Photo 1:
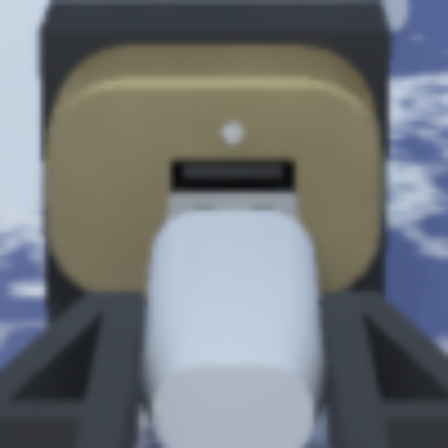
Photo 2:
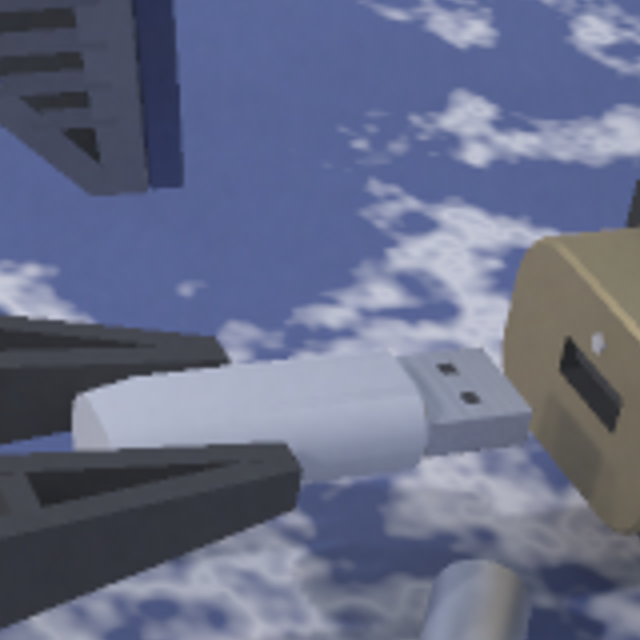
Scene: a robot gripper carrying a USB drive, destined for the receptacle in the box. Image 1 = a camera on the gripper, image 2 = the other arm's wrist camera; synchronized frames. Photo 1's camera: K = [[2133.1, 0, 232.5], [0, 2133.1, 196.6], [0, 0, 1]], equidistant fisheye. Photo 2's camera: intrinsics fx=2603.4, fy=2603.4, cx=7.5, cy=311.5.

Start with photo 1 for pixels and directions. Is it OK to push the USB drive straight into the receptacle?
Yes. It's lined up and straight, so slide it straight in.
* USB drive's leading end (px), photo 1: (232, 215)
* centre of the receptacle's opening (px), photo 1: (232, 182)
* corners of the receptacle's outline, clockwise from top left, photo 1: (170, 159), (295, 159), (295, 205), (170, 205)
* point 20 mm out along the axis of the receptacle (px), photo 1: (232, 251)
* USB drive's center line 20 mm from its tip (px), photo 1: (232, 291)
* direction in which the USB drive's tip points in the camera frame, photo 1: [0.00, -0.31, 0.95]
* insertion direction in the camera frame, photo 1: [0.00, -0.31, 0.95]
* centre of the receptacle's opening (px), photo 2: (589, 384)
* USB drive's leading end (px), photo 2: (504, 395)
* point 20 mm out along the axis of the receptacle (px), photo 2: (418, 405)
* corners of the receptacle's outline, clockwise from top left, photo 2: (567, 333), (623, 399), (613, 436), (558, 370)
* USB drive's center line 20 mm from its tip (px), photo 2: (328, 416)
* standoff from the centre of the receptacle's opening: 10.1 mm
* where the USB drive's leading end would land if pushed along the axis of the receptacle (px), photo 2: (589, 384)
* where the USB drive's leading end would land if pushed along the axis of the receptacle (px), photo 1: (232, 182)

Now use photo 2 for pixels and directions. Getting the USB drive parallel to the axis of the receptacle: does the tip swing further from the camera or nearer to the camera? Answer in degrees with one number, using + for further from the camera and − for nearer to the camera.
0
